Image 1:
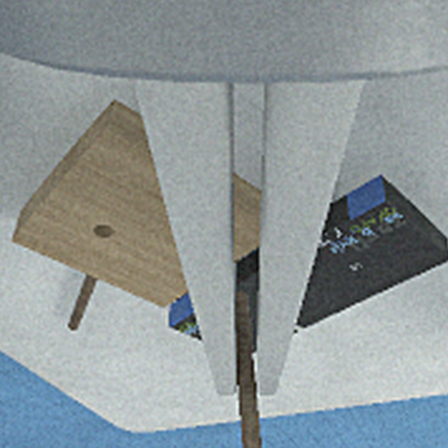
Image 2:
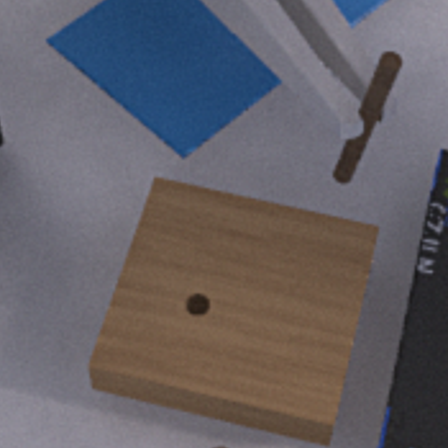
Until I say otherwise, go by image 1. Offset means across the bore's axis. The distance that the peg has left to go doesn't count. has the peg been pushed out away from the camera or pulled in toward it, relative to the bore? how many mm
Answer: pulled in toward the camera, 9.6 mm
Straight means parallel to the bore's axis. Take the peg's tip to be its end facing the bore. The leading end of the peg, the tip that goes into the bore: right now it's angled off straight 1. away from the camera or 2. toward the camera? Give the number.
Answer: 2
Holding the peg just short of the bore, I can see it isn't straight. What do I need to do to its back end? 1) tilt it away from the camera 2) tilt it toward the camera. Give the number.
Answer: 2
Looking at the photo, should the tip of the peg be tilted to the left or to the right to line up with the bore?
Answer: To the right.
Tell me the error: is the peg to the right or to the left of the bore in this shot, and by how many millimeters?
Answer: To the right, 42.3 millimeters
